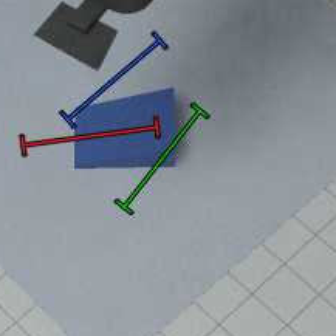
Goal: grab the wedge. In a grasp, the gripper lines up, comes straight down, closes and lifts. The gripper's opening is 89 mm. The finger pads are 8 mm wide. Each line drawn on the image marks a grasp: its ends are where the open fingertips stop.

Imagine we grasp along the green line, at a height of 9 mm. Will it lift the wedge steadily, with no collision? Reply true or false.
false
